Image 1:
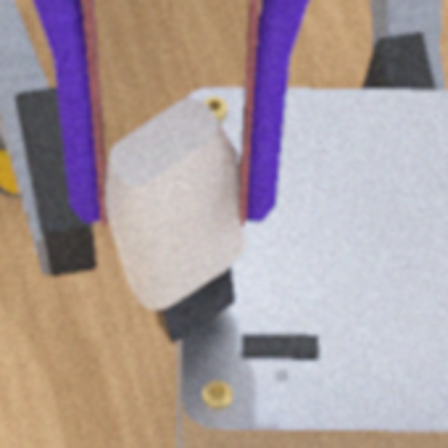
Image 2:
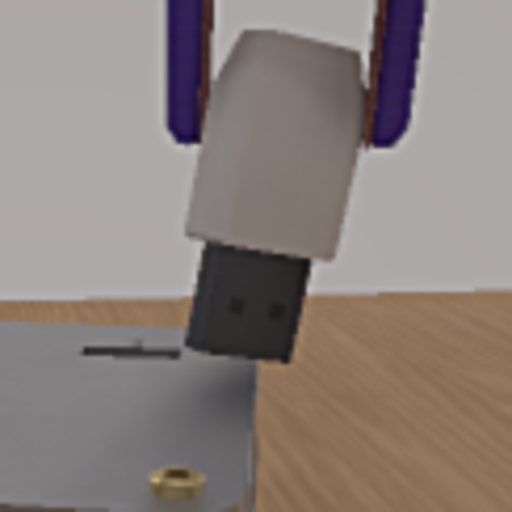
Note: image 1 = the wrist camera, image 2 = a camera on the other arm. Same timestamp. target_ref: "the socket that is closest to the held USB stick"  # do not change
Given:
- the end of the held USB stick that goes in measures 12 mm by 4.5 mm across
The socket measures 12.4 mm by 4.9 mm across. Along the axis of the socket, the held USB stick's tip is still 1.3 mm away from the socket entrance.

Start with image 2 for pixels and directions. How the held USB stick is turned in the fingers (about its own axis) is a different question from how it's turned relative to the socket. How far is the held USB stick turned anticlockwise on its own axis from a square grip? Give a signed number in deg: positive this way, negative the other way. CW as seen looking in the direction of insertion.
31

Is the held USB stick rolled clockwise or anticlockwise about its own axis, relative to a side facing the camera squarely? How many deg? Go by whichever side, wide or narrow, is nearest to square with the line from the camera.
30° anticlockwise

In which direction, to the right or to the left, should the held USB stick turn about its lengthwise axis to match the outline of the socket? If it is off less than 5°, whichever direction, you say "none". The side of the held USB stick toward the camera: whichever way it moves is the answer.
Left

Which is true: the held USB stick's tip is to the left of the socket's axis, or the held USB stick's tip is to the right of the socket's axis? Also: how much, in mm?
12.6 mm right

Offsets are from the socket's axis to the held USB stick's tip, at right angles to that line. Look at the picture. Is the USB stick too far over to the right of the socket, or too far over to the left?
right

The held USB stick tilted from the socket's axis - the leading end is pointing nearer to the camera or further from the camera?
Nearer

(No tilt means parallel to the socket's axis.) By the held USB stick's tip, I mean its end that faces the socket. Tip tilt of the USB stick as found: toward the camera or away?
As found, the tip is tilted 7° toward the camera.

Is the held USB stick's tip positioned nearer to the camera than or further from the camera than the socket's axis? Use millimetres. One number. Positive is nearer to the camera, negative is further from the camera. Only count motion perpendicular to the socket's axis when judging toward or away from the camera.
6.0

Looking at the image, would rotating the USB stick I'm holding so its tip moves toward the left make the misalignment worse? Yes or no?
Yes

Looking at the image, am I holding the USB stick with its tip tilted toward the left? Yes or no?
Yes
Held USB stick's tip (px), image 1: (197, 313)
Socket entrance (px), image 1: (280, 346)
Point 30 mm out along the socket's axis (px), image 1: (309, 179)
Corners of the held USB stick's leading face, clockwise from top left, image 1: (157, 323), (222, 281), (237, 303), (172, 345)
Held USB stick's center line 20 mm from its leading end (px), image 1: (179, 224)
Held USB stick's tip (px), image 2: (237, 355)
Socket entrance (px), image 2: (130, 352)
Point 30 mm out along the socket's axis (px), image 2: (134, 89)
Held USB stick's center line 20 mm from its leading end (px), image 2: (273, 176)
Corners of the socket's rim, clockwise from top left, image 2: (84, 345), (183, 349), (179, 359), (77, 355)
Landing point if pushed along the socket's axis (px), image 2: (236, 366)
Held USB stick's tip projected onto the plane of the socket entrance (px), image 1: (196, 319)
